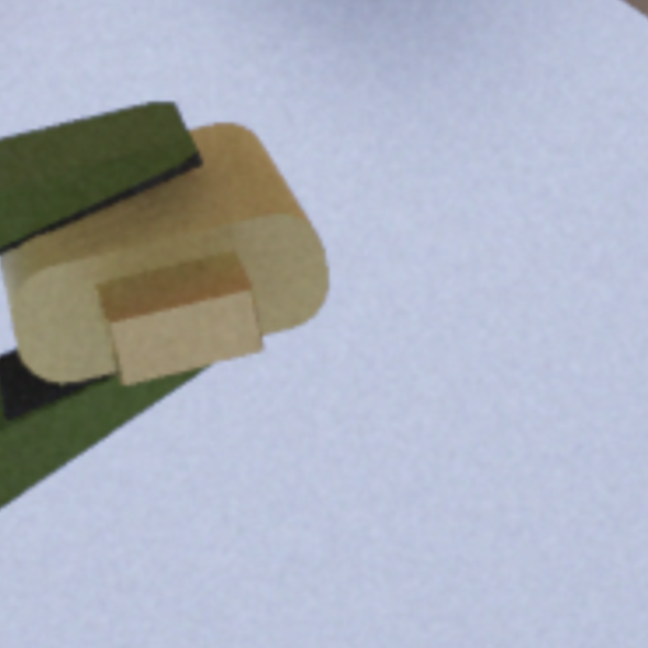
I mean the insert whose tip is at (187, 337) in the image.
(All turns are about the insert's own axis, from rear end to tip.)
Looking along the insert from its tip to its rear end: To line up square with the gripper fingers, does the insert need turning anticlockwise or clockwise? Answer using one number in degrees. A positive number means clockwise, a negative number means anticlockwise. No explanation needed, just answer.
-11
